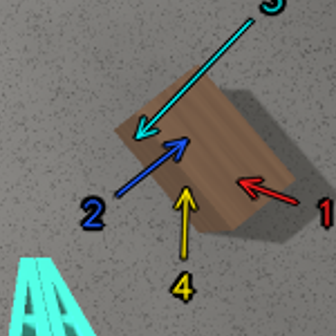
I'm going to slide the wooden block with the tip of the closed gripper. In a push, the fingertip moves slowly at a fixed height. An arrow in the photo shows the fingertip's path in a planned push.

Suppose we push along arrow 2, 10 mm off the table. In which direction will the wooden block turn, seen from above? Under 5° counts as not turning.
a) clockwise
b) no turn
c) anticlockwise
a
